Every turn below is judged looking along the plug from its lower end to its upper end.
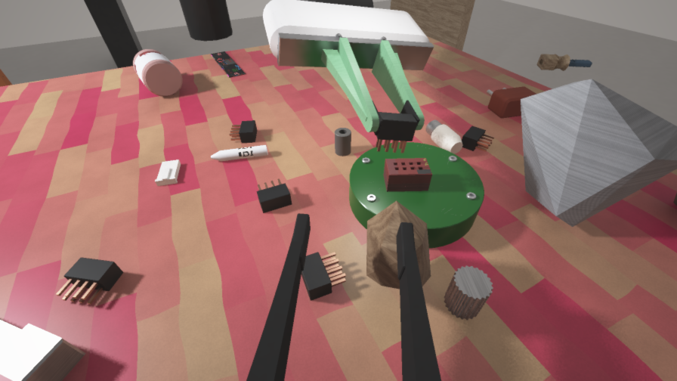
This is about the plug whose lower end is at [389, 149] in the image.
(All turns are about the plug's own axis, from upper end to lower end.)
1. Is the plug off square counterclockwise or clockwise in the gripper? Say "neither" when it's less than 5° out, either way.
counterclockwise

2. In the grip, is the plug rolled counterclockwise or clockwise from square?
counterclockwise
